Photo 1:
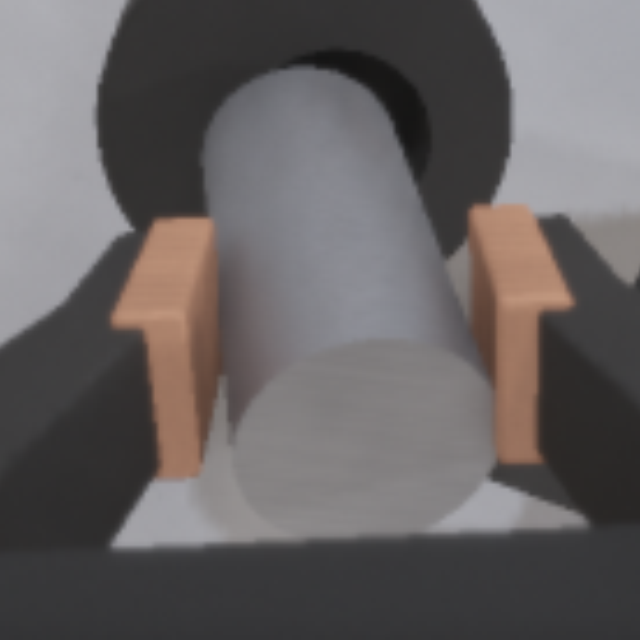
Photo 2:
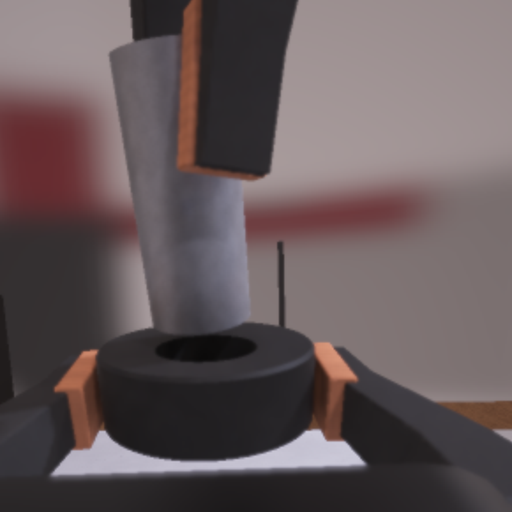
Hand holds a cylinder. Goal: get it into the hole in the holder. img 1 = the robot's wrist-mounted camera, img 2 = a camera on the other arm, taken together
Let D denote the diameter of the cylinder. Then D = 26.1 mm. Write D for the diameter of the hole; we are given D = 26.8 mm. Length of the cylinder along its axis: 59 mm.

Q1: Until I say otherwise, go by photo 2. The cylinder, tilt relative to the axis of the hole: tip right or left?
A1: Right
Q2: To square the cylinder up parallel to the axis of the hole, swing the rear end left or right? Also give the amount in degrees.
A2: 4 degrees right
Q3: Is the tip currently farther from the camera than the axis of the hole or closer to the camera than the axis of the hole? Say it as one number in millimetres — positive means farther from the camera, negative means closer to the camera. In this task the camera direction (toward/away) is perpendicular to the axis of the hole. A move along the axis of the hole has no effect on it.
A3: 5.1
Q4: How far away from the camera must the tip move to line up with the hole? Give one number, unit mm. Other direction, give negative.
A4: -5.1
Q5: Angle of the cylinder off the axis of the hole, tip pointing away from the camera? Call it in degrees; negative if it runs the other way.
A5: 6
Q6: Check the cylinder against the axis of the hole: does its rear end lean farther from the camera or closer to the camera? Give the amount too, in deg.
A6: 6 degrees closer
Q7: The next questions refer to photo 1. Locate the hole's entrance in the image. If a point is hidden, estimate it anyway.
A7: [336, 142]
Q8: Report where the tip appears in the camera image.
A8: [300, 157]
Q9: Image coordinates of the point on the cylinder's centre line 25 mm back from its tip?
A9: [324, 258]
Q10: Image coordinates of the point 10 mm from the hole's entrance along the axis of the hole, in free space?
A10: [339, 171]
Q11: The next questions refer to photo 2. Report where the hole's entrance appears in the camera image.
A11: [205, 347]
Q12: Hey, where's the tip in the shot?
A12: [201, 317]
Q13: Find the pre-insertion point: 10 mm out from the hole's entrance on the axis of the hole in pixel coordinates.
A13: [204, 309]
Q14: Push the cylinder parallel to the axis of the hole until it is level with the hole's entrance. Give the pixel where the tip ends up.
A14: [202, 342]
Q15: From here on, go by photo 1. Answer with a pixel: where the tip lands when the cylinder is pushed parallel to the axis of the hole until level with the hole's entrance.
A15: [299, 138]
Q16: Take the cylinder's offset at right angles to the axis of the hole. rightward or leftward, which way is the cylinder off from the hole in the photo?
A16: leftward
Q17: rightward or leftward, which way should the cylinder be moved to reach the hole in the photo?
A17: rightward
